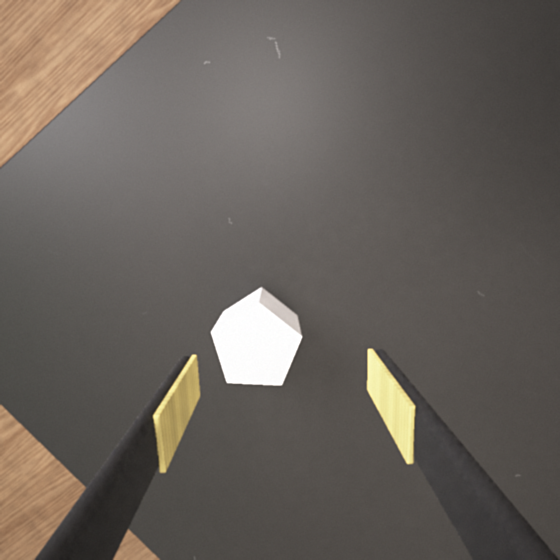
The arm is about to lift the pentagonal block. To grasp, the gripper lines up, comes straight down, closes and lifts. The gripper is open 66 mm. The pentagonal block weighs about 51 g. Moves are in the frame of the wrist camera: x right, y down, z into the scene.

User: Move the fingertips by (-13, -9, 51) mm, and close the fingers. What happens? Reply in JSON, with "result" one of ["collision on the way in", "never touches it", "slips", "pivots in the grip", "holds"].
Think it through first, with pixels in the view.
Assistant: Open fingertips: (198, 332) and (318, 328)
Their height above the table: 30 mm
Way in: clear.
The fingers overlap it by 10 mm from their tips.
Width at the pads: 46 mm
Once gripped, the pads press on it head-on.
Weight: about 51 g
Center of mass: (258, 335), 6 mm horizontally from the middle of where it's gripped
The pads can hold that.
Answer: {"result": "holds"}

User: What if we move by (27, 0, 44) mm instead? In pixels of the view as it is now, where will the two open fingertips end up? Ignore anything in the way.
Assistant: (271, 350) and (396, 346)

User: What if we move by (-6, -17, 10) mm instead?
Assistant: (189, 327) and (345, 322)

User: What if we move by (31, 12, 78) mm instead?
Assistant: (278, 358) and (383, 355)

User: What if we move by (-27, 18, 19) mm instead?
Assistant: (149, 402) and (296, 397)

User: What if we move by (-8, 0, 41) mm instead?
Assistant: (202, 352) and (329, 348)

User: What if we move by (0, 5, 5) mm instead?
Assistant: (202, 384) and (363, 379)

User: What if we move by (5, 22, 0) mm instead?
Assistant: (210, 431) and (379, 425)
